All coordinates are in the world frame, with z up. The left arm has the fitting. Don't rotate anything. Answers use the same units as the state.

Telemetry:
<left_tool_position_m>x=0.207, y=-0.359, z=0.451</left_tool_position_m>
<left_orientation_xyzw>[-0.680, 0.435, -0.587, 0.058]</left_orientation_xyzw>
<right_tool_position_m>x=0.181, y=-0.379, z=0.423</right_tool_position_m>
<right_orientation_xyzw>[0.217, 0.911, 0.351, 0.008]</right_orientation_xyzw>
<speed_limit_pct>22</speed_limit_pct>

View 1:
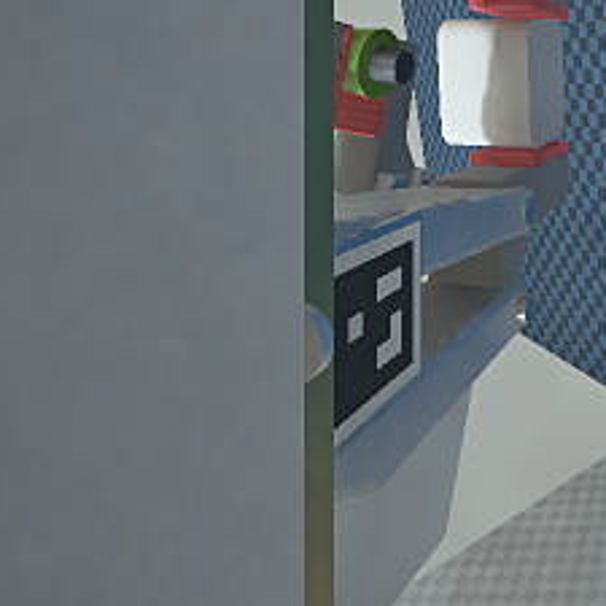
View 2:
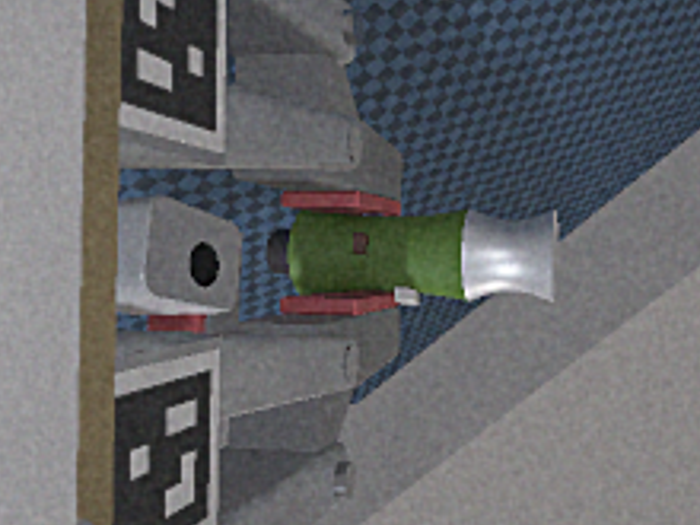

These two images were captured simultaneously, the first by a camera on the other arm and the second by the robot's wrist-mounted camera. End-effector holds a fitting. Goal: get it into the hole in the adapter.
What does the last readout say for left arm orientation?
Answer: [-0.680, 0.435, -0.587, 0.058]
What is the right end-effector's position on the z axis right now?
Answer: 0.423 m
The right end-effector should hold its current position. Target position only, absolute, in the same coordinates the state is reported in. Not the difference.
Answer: x=0.181, y=-0.379, z=0.423
